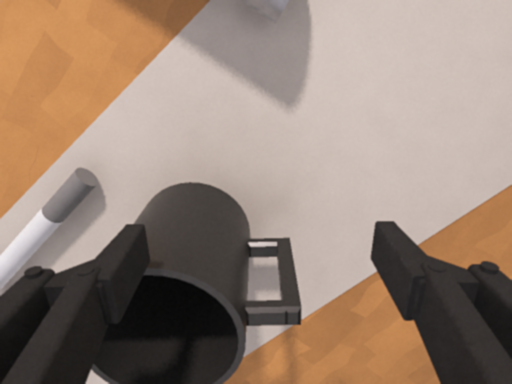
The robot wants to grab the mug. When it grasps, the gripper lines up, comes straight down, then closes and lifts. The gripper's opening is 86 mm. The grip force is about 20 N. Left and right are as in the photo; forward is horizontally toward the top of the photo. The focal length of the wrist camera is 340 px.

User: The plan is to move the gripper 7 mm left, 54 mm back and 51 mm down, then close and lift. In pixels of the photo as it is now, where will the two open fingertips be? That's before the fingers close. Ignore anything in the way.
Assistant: (172, 277) and (319, 275)

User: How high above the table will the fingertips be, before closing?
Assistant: 57 mm

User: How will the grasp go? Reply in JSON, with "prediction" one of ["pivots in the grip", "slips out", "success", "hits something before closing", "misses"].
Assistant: {"prediction": "success"}
